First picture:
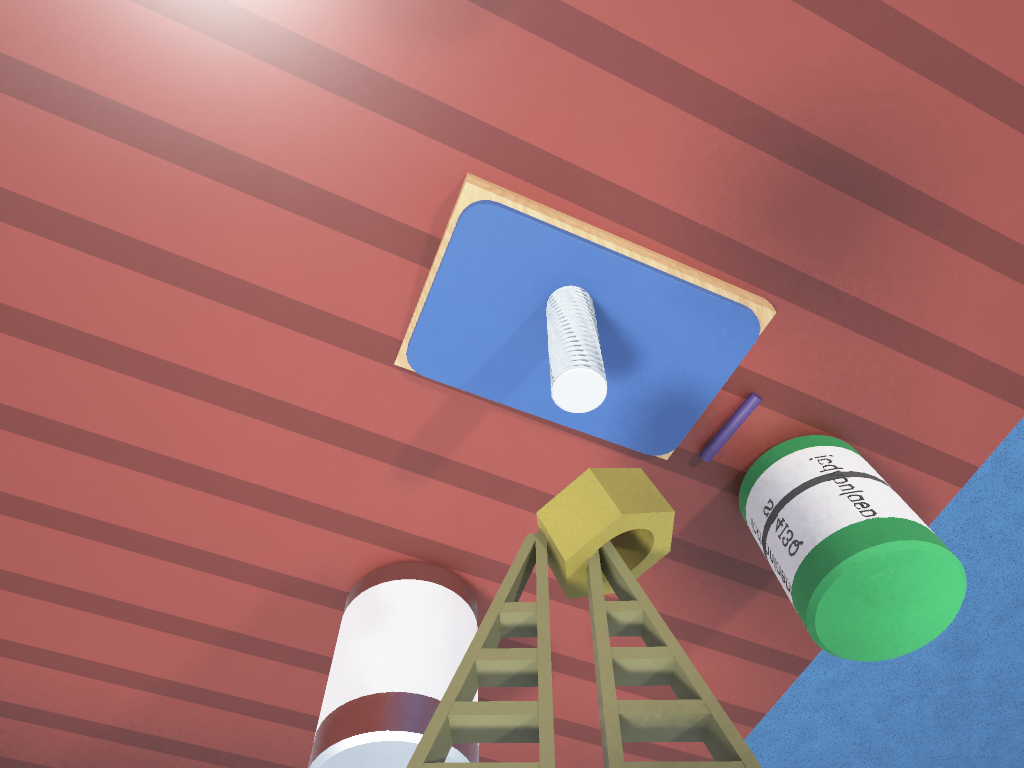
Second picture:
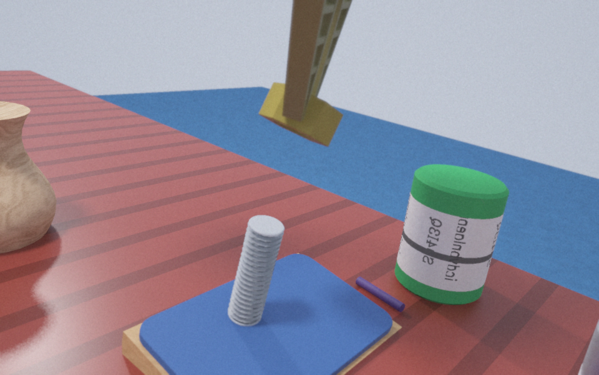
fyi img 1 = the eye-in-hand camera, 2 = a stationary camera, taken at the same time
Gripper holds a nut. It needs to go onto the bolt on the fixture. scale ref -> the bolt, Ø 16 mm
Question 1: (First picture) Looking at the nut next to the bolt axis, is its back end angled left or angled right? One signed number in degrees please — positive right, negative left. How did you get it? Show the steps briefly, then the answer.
Leading end at (589, 509)
10 mm back along its center line: (612, 543)
If it were straight, that would be at (593, 543)
The difference has a component of 18.9 px right
At about 4.71 px/mm, that's 18.9 / 4.71 = 4.0 mm
Its back end leans asin(4.0 / 10) = 24° that way, so its leading end points left
=> 24

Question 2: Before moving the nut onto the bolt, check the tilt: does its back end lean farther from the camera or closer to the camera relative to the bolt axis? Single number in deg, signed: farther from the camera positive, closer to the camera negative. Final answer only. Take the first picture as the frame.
10
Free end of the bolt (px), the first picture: (579, 392)
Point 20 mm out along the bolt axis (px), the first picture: (584, 438)
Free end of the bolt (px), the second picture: (266, 224)
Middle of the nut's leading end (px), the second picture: (293, 130)
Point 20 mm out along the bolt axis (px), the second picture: (277, 182)
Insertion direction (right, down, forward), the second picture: [-0.24, 0.88, 0.42]
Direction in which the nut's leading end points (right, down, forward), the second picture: [-0.43, 0.90, 0.02]
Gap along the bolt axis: 43.3 mm
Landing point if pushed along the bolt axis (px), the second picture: (269, 226)
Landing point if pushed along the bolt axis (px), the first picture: (577, 395)

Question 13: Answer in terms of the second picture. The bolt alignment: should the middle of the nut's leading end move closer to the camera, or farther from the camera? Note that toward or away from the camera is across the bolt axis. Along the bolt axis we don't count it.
Farther

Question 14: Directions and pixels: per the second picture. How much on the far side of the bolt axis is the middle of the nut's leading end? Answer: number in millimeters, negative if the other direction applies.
-0.9
